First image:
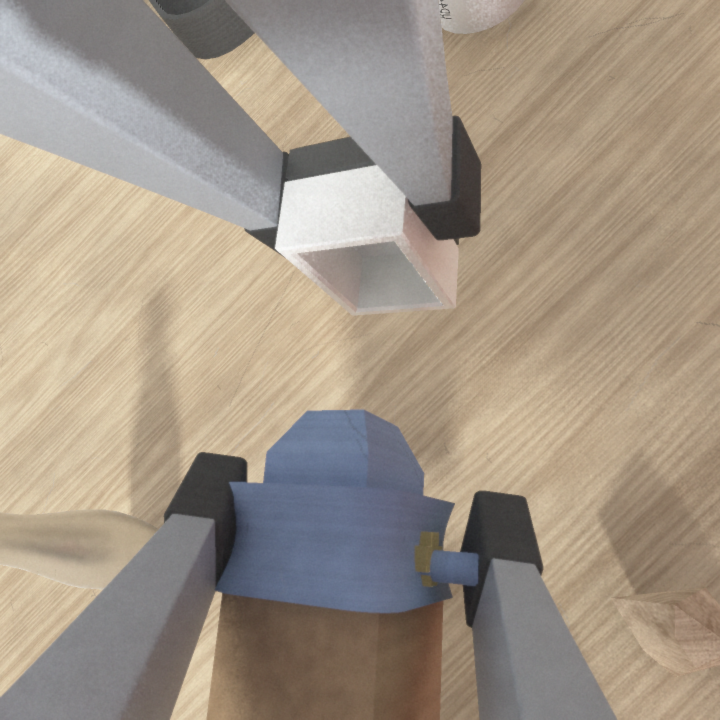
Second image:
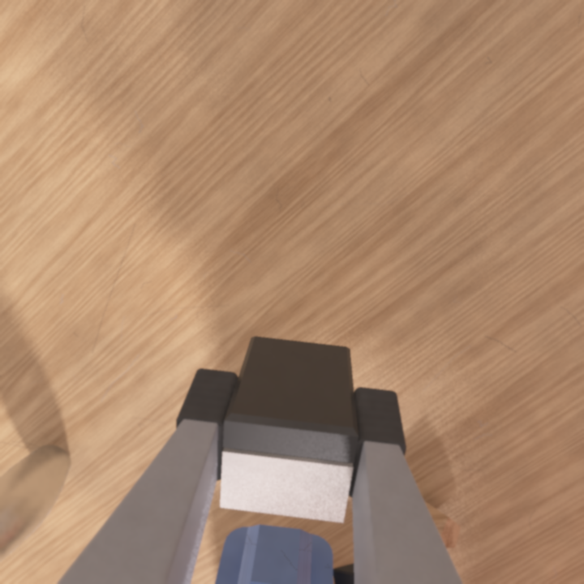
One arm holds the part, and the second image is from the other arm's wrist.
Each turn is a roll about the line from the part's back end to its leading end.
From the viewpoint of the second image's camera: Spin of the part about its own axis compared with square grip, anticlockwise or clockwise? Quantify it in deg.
Clockwise, 25 degrees
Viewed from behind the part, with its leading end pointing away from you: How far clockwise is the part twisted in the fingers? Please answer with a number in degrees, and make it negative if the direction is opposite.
-25
